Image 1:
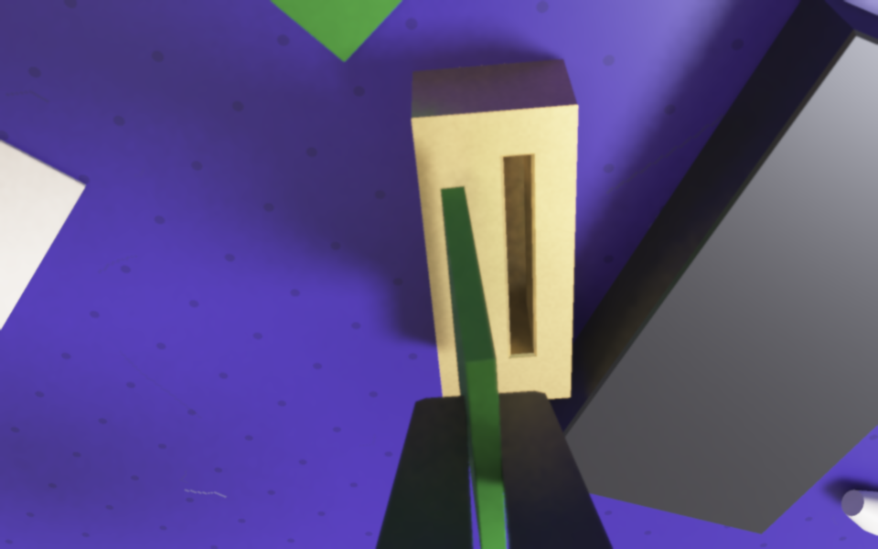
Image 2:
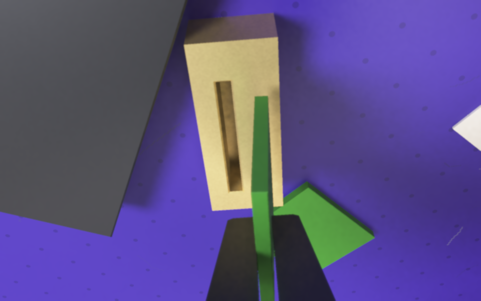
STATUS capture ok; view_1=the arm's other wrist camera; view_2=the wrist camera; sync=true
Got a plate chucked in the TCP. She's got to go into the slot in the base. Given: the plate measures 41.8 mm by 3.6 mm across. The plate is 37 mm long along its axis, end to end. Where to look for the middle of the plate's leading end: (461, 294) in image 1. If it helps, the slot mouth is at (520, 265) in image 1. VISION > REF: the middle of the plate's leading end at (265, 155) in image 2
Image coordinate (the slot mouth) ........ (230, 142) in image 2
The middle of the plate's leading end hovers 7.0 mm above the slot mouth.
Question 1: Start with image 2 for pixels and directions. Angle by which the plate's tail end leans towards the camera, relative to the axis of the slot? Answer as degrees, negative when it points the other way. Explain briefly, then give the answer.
Leading end at (265, 155)
30 mm back along its center line: (264, 234)
If it were straight, that would be at (272, 234)
The difference has a component of 0.1 px further from the camera
At about 2.71 px/mm, that's 0.1 / 2.71 = 0.0 mm
Its tail end leans asin(0.0 / 30) = 0° that way
Answer: 0
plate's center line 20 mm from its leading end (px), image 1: (474, 382)
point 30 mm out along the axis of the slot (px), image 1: (539, 396)
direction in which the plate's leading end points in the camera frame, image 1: [-0.08, -0.62, 0.78]
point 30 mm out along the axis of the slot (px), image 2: (230, 214)
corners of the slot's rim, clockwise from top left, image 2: (215, 82), (230, 81), (242, 191), (229, 192)
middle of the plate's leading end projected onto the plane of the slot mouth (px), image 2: (263, 141)
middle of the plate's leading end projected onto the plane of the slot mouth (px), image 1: (459, 267)
